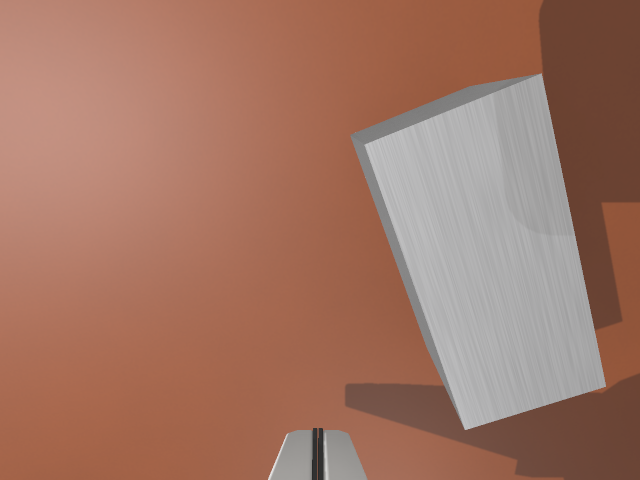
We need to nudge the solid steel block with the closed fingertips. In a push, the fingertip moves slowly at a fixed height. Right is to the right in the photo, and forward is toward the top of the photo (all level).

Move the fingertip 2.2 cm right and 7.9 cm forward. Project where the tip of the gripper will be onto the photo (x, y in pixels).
[442, 83]

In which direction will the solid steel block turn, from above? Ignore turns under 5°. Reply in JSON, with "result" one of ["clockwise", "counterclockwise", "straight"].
{"result": "clockwise"}
